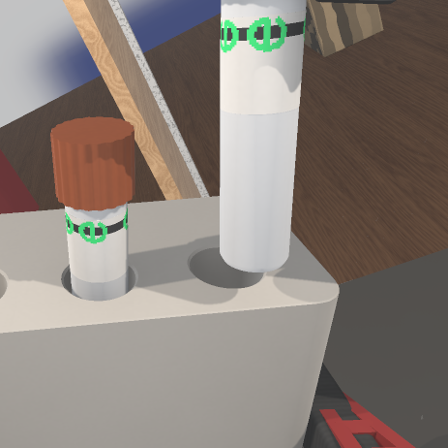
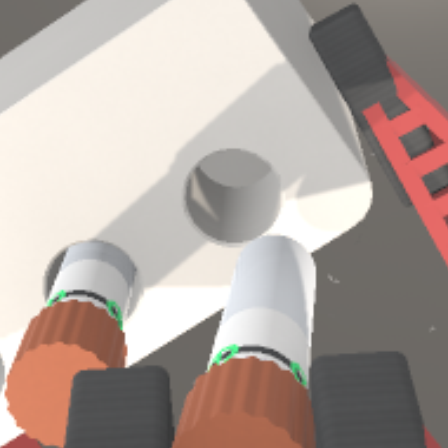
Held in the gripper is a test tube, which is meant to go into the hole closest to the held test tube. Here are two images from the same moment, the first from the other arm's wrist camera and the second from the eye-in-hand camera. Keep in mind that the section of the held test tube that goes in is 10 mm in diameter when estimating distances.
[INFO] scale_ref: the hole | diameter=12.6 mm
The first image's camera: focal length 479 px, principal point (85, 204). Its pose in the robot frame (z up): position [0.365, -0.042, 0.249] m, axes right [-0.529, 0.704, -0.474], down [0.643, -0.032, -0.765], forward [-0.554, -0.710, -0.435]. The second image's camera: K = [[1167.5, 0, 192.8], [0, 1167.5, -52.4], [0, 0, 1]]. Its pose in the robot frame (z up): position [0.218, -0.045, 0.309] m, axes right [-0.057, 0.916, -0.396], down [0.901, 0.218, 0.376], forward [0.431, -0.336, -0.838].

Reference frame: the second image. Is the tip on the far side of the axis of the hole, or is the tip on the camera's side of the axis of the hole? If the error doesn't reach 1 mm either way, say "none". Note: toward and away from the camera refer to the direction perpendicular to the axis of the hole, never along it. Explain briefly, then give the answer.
The second image: tip at (276, 270), hole at (233, 198)
The first image: tip at (253, 257), hole at (226, 264)
Let g be the gap along the axis, d the offset away from the second image's camera, and s the offset to the right in the second image
s ≈ 5.3 mm
In the second image it looks 8.5 mm out along the axis: 0.36 g + 0.93 d - 0.04 s = 8.5
In the first image it looks 1.7 mm out along the axis: 0.83 g - 0.55 d - 0.12 s = 1.7
Solving: g = 7.2 mm, d = 6.6 mm
So: Far side
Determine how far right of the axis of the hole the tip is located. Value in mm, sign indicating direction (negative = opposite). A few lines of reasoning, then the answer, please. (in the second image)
Tip at (276, 270), hole at (233, 198)
Gap along the axis ≈ 7.2 mm
Pushed straight in, it lands at (275, 247)
Its miss has a component of 40.9 px right
Scale that way ≈ 7.71 px/mm
Offset = 40.9 / 7.71 = 5.3 mm
So: 5.3
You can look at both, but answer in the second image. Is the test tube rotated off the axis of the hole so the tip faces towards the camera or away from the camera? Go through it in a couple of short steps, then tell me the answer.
If it were straight, the test tube would be seen about 24° from end-on
It's seen about 22° from end-on
Its tail end leans 24 - 22 = 2° towards the camera, so its tip points away from the camera
So: Away
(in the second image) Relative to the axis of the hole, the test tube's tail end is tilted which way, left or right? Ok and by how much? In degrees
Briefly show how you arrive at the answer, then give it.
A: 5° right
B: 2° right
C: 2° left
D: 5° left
Tip at (276, 270)
30 mm back along its center line: (256, 384)
If it were straight, that would be at (282, 400)
The difference has a component of 26.0 px left
At about 10.15 px/mm, that's 26.0 / 10.15 = 2.6 mm
Its tail end leans asin(2.6 / 30) = 5° that way, so its tip points right
So: D
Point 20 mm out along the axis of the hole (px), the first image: (236, 159)
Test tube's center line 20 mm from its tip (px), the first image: (257, 129)
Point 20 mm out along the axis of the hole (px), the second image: (231, 263)
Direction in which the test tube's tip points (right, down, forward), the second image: [0.13, -0.10, 0.99]
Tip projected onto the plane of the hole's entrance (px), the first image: (248, 294)
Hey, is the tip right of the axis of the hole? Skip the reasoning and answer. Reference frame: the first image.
Yes
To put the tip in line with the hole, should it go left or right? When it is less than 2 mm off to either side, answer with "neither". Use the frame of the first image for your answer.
Left
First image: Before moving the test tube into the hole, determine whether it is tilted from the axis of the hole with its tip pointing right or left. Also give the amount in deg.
4° right
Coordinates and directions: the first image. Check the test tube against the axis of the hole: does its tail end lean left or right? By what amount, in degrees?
4° left
